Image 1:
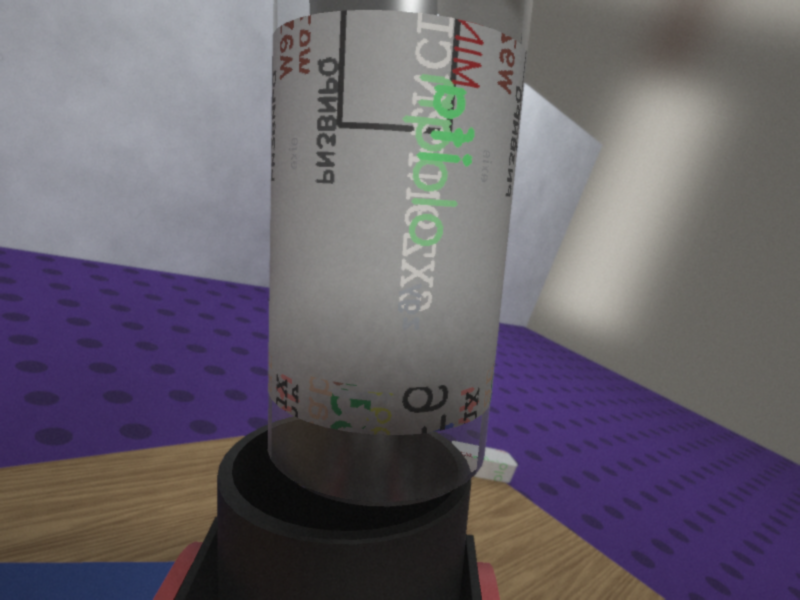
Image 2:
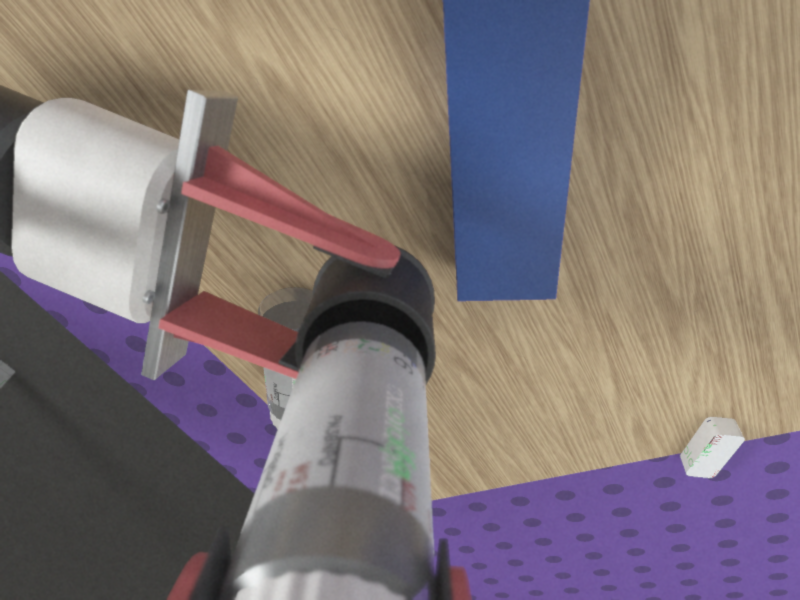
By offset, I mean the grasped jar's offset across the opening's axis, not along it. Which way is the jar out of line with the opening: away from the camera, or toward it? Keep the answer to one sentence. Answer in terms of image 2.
It is out of line away from the camera.
